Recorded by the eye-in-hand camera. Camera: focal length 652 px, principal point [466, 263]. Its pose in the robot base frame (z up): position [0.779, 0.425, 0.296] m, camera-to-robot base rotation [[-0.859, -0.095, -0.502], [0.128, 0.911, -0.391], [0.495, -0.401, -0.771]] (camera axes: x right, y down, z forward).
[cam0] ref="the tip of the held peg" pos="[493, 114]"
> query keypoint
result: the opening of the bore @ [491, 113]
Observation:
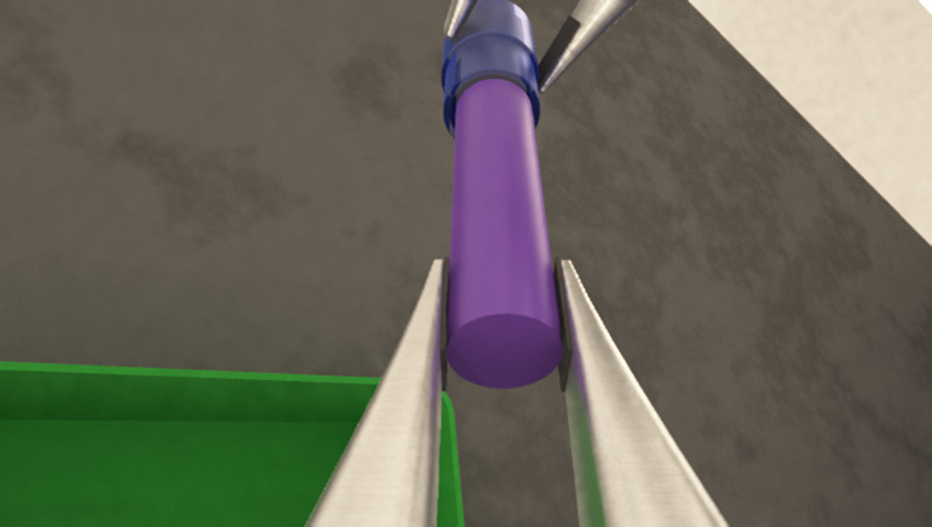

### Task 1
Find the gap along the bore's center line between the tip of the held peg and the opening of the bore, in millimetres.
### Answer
2.2 mm

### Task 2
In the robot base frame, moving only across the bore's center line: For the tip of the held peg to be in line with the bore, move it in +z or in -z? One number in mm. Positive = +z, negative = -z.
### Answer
-1.3

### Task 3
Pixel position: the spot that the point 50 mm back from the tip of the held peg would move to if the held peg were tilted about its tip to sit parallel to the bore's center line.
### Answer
[498, 211]

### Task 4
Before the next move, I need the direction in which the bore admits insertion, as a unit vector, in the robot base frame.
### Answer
[-0.32, -0.90, -0.30]

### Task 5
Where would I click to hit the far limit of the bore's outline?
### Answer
[493, 149]

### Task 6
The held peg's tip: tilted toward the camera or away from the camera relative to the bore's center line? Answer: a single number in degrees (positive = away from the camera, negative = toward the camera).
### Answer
-1

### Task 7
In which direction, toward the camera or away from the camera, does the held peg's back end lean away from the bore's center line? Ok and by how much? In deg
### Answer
away, 1°

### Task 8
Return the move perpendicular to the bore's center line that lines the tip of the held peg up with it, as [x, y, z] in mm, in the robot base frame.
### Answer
[0.1, 0.4, -1.3]

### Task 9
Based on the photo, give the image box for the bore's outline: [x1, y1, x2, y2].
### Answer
[450, 74, 533, 149]

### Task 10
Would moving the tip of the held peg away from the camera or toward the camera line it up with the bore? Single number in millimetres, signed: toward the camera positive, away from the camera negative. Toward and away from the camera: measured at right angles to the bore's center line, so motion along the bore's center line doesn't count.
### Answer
-1.1

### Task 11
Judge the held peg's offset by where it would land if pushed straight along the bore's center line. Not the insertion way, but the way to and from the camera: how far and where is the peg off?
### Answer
1.1 mm too close to the camera

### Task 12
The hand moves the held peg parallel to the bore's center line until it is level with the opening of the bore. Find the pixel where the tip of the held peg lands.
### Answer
[493, 110]
